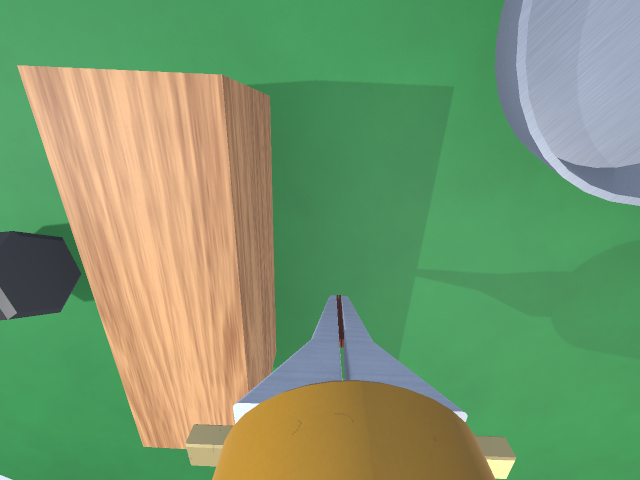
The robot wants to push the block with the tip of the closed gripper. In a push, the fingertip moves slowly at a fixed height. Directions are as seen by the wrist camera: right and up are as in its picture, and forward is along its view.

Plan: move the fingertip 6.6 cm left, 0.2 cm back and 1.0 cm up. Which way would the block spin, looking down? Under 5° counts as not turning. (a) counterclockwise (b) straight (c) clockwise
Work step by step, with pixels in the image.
The push goes from [338, 298] to [208, 279].
In the image, it goes mostly left.
The center of mass is at [205, 273]. Projected to the push's height, it's at [200, 280].
The push's line passes through the center of mass.
Pushing left, through the center of mass, slides it with almost no turn.
Answer: b
